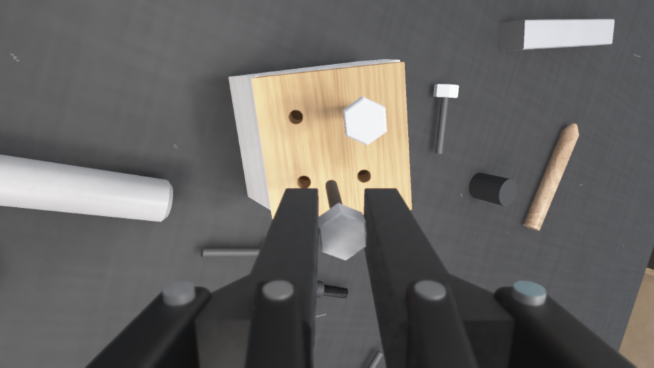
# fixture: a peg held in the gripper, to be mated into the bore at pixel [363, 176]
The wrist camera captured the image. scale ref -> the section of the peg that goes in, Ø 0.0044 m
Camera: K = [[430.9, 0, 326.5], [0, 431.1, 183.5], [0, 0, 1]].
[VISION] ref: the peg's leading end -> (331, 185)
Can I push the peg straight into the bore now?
No. Tilt the peg's back end 3° to the left and 4° nearer to the camera, pivoting on its tip. Move the peg 12.5 mm to the right and 2.5 mm further from the camera. Then slide it straight in.
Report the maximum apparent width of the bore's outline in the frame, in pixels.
14
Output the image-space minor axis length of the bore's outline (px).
13
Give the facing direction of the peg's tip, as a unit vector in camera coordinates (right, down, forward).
[-0.07, -0.33, 0.94]
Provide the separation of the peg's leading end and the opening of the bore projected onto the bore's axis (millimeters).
13.1
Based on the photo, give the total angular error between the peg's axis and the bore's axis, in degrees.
5
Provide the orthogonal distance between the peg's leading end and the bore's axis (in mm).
12.7
